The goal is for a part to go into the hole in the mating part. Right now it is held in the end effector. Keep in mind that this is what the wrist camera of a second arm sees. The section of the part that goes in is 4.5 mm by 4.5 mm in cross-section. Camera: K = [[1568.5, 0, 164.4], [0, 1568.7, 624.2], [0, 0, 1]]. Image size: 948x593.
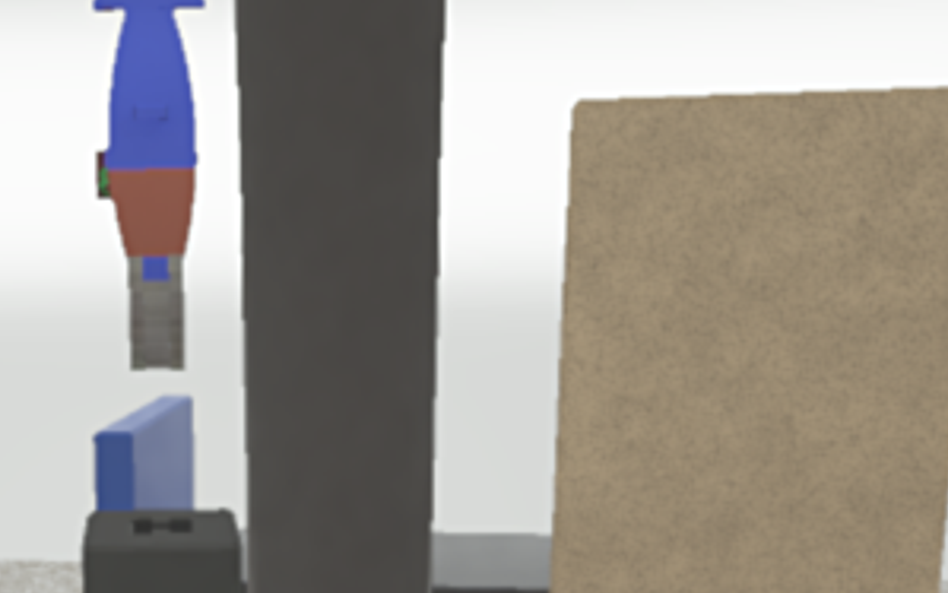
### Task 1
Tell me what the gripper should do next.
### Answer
It's lined up and straight, so slide it straight in.
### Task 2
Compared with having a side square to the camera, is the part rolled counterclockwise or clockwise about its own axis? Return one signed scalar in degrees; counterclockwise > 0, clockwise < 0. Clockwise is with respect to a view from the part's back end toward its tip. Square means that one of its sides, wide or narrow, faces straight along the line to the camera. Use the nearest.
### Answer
-0.1
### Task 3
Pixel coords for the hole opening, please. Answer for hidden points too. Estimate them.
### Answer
(161, 526)
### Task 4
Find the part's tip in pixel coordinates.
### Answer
(158, 367)
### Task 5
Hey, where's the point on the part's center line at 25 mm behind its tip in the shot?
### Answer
(149, 43)
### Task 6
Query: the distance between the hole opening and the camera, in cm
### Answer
13.3 cm
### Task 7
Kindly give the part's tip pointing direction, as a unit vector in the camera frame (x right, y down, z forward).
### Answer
[0.02, 0.95, 0.30]
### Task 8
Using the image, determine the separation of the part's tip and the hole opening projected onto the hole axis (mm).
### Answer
13 mm
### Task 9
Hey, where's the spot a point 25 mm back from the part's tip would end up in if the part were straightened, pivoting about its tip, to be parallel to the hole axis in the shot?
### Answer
(152, 43)
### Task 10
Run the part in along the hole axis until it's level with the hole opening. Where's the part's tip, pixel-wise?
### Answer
(161, 526)
